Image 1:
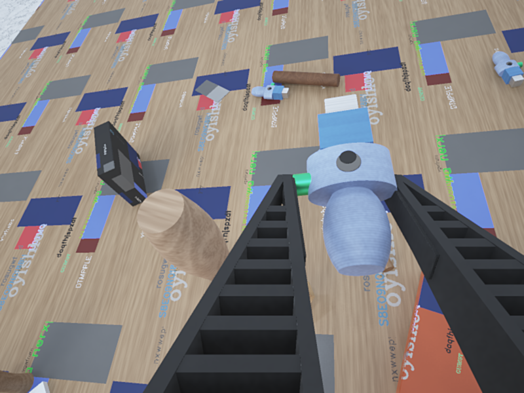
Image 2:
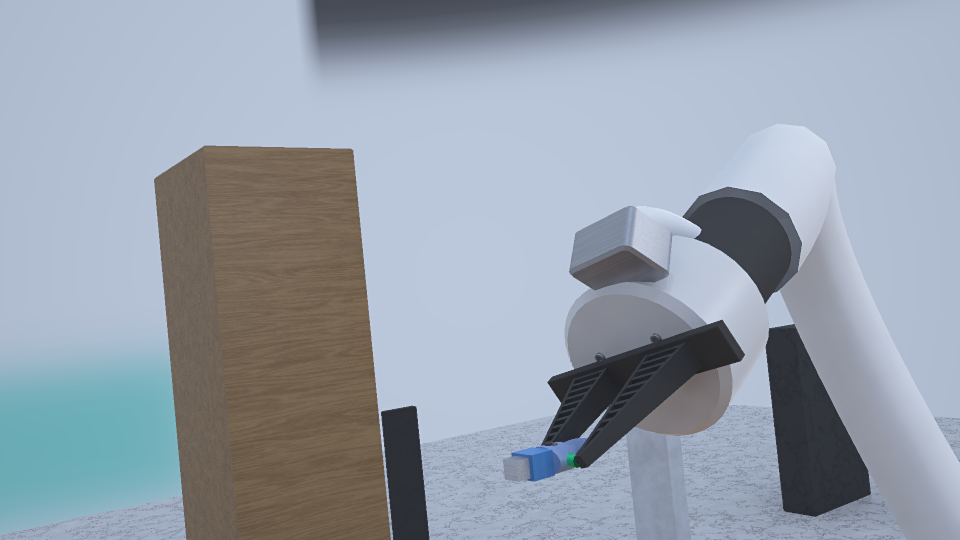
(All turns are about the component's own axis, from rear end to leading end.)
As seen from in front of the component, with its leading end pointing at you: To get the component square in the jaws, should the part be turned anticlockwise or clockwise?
Anticlockwise
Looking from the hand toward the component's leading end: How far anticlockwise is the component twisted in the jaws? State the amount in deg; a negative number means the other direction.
13.5
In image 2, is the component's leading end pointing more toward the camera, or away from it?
Toward
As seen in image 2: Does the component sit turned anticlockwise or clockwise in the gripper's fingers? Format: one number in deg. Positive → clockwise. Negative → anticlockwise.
13.5
